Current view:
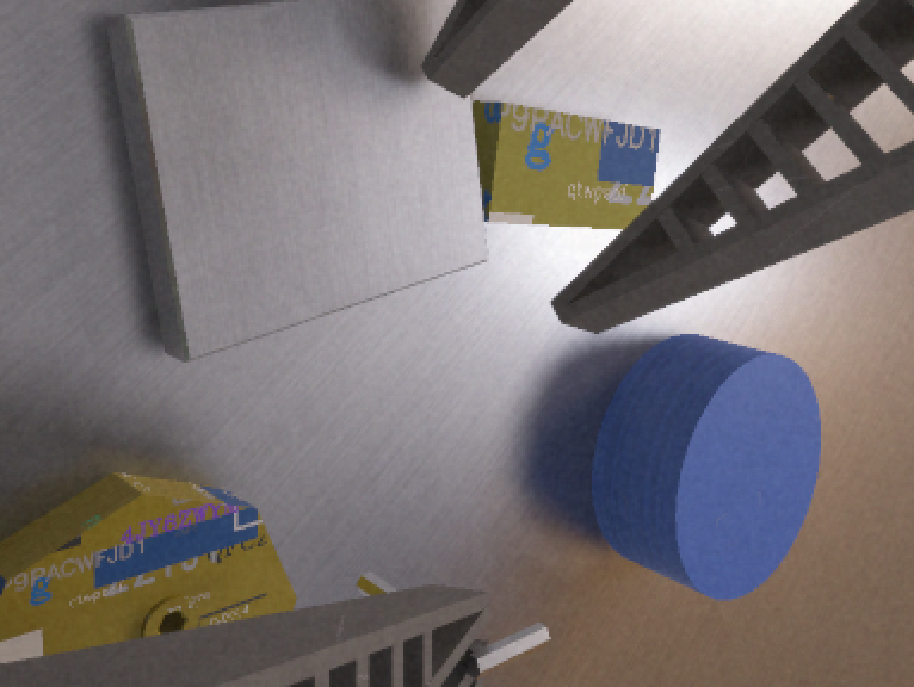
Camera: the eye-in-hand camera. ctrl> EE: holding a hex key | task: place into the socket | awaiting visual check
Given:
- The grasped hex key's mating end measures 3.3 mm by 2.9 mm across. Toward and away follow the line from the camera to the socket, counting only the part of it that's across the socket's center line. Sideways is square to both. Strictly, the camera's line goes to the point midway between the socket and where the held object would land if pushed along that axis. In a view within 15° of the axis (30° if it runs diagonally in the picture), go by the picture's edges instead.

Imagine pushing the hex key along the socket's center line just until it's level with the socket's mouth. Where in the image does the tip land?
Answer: (326, 557)
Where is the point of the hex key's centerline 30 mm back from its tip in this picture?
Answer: (482, 661)
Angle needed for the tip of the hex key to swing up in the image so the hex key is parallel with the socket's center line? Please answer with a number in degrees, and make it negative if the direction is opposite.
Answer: -1
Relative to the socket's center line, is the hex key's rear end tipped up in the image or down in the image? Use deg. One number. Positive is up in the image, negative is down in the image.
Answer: -1
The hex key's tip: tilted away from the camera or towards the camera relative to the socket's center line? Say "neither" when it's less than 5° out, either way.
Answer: neither
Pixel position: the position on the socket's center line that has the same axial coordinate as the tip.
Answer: (207, 656)
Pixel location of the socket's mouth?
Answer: (172, 625)
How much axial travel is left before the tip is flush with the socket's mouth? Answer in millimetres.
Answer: 11.2 mm
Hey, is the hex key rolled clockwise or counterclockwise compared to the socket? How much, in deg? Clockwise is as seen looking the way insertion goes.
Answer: Hard to tell from this view: somewhere between 18° clockwise and 12° counterclockwise. A closer look or another angle would help.
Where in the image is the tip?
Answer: (364, 581)
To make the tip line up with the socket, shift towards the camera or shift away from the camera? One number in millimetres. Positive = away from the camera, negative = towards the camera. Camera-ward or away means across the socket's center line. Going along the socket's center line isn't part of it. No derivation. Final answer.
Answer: -15.1
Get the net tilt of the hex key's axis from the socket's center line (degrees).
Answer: 2°
